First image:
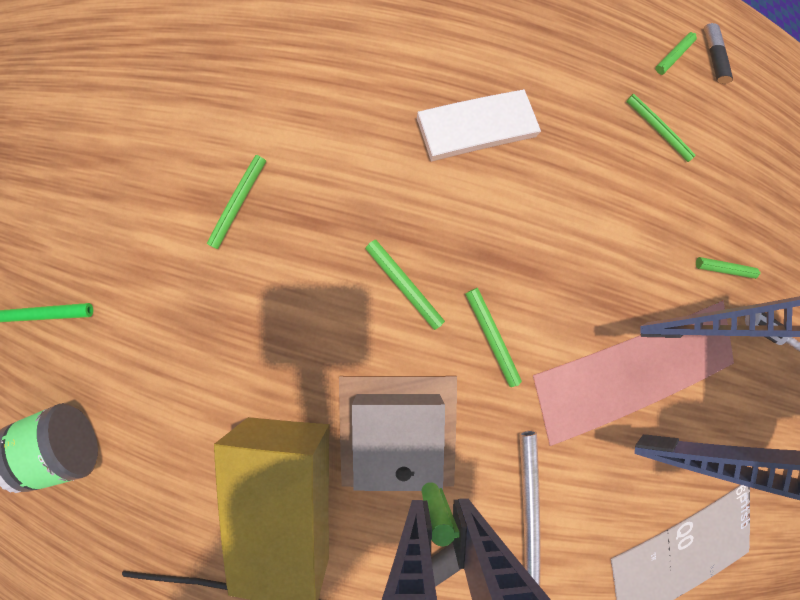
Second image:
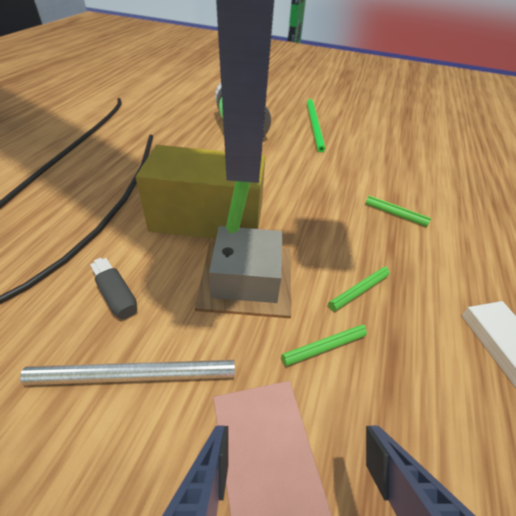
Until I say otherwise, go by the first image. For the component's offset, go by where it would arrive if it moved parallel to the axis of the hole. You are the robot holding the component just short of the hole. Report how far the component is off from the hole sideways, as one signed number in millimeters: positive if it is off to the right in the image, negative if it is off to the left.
+11.7 mm
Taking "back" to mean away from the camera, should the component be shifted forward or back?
back
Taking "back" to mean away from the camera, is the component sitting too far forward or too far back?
too far forward
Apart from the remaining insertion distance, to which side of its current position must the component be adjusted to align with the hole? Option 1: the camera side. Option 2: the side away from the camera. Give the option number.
2
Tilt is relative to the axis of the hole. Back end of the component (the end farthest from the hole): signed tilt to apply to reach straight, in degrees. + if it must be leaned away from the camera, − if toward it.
10°
